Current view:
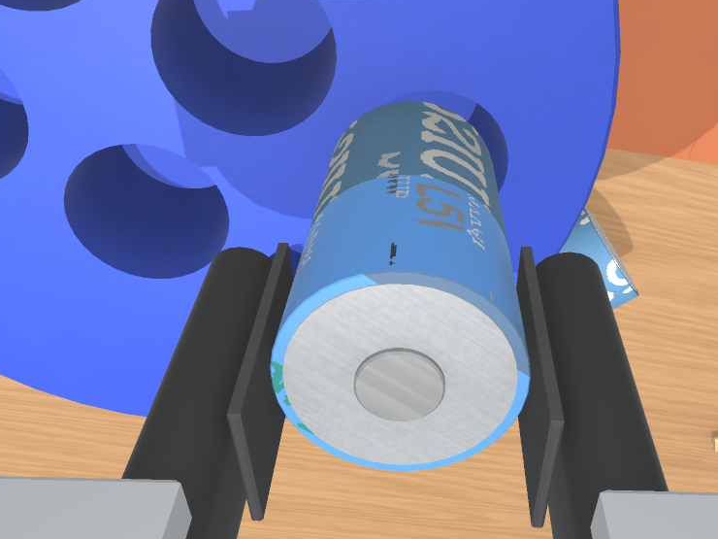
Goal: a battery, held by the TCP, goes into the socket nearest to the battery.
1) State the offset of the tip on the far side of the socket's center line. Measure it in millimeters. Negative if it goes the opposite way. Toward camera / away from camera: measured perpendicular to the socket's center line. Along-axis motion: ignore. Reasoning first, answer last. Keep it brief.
Tip at (411, 180), socket at (428, 167)
Gap along the axis ≈ 13.0 mm
Pushed straight in, it lands at (407, 150)
Its miss has a component of 20.2 px closer to the camera
Scale that way ≈ 4.09 px/mm
Offset = 20.2 / 4.09 = 4.9 mm
Final answer: -4.9
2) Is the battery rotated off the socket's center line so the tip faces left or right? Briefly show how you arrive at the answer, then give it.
Tip at (411, 180)
50 mm back along its center line: (402, 330)
If it were straight, that would be at (436, 352)
The difference has a component of 29.0 px left
At about 7.05 px/mm, that's 29.0 / 7.05 = 4.1 mm
Its back end leans asin(4.1 / 50) = 5° that way, so its tip points right
Final answer: right
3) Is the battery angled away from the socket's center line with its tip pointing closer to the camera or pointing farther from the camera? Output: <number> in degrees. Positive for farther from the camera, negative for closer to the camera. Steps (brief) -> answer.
Tip at (411, 180)
50 mm back along its center line: (402, 330)
If it were straight, that would be at (436, 352)
The difference has a component of 26.0 px closer to the camera
At about 5.21 px/mm, that's 26.0 / 5.21 = 5.0 mm
Its back end leans asin(5.0 / 50) = 6° that way, so its tip points farther from the camera
Final answer: 6
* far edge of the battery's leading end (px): (423, 250)
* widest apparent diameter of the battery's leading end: 164 px
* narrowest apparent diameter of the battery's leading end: 150 px
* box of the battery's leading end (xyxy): [329, 100, 493, 251]
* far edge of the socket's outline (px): (438, 232)
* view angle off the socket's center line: 29°
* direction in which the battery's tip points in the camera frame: [0.03, -0.52, 0.85]
